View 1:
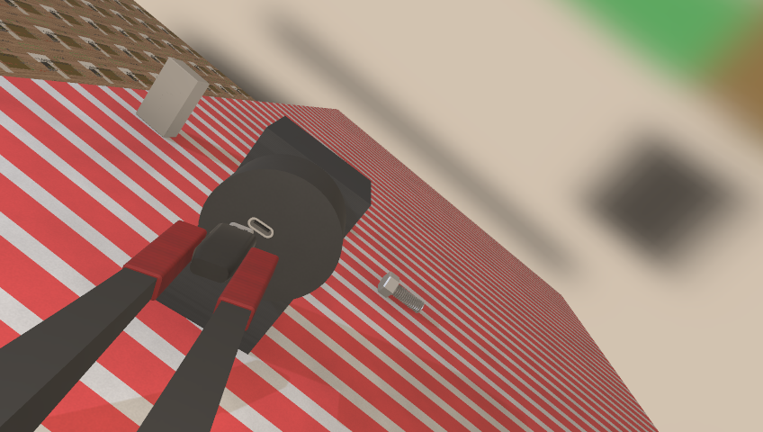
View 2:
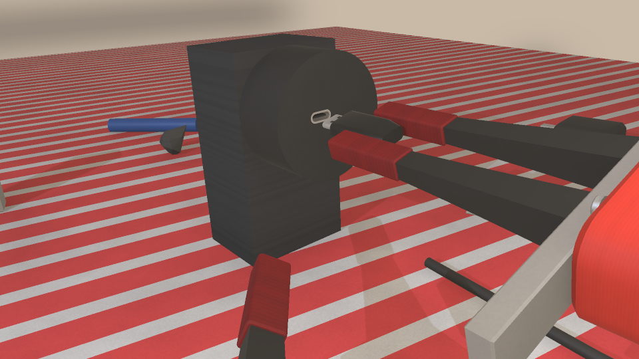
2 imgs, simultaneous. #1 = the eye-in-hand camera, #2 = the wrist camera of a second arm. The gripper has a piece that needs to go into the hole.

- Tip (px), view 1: (242, 228)
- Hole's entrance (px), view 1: (260, 227)
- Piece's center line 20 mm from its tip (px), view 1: (222, 252)
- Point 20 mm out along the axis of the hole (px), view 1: (246, 250)
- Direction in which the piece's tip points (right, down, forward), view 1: [-0.03, -0.34, 0.94]
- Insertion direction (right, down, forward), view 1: [-0.03, -0.34, 0.94]
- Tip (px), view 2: (330, 120)
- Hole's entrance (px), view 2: (320, 116)
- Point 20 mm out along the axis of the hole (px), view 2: (355, 125)
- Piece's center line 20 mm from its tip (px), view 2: (368, 131)
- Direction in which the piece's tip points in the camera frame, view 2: [-0.64, -0.26, 0.72]
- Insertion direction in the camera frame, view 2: [-0.64, -0.26, 0.72]
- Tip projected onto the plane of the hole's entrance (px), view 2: (310, 115)
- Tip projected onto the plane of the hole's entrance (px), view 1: (251, 216)
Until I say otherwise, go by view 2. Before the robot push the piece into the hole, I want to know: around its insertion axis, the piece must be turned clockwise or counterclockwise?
Clockwise
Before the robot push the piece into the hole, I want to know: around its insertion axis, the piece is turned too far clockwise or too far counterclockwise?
Too far counterclockwise
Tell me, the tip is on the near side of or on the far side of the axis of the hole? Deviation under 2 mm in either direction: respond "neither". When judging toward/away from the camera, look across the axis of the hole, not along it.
Near side
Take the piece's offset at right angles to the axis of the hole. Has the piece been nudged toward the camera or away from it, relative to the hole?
Toward it
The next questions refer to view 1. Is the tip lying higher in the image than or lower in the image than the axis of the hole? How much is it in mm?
Higher, 4 mm
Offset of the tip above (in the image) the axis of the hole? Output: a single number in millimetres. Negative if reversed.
4
